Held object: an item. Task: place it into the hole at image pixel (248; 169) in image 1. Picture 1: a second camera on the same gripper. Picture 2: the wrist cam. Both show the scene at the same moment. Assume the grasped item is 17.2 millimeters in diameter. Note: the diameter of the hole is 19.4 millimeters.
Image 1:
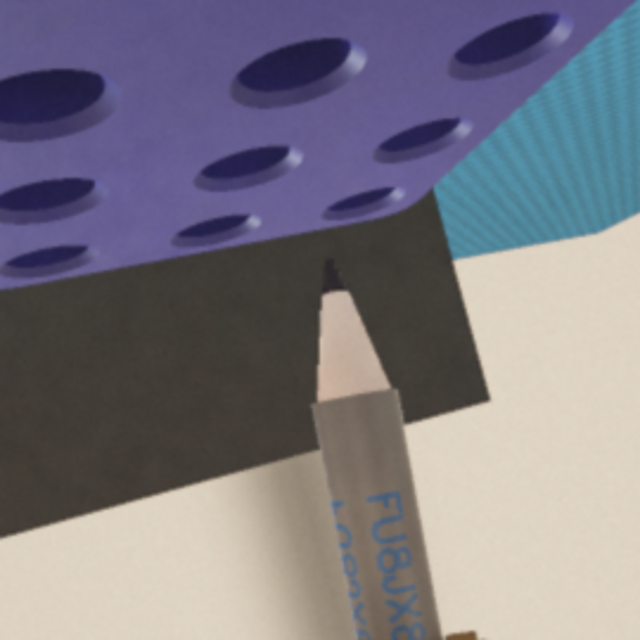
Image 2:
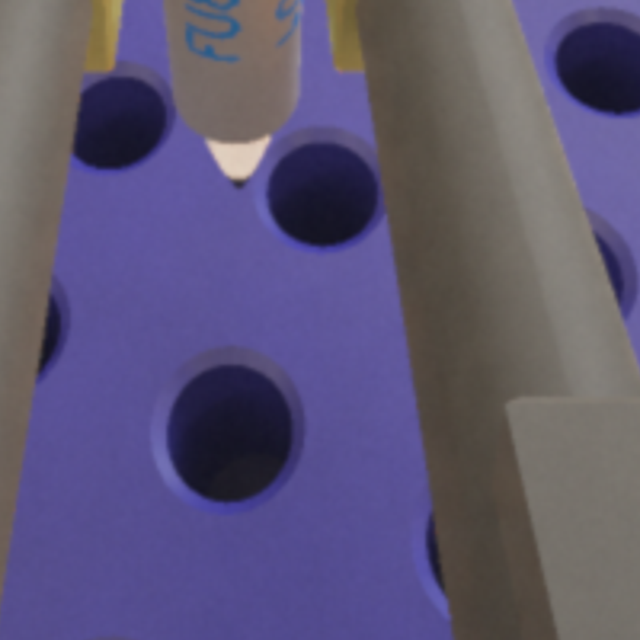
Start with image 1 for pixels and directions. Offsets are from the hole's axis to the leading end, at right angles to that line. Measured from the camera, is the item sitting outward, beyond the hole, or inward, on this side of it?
Inward

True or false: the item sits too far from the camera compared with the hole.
False

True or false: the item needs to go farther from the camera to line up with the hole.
True

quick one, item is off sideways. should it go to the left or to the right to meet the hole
to the left

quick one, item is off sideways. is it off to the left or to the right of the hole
to the right

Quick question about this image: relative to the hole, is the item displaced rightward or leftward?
It's displaced rightward.

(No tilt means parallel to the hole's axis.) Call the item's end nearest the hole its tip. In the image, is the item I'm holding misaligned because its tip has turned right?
Yes

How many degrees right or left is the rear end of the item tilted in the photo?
5° left.
